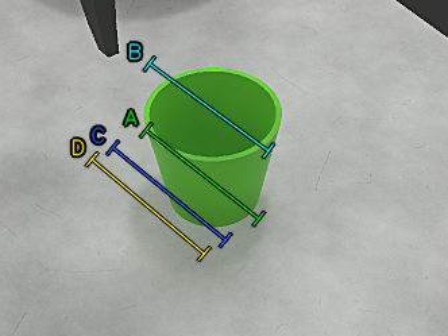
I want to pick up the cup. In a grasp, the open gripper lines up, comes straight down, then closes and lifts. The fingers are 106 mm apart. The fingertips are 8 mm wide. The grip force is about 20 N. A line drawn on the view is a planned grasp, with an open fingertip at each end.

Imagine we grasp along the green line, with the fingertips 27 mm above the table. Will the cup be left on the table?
No.
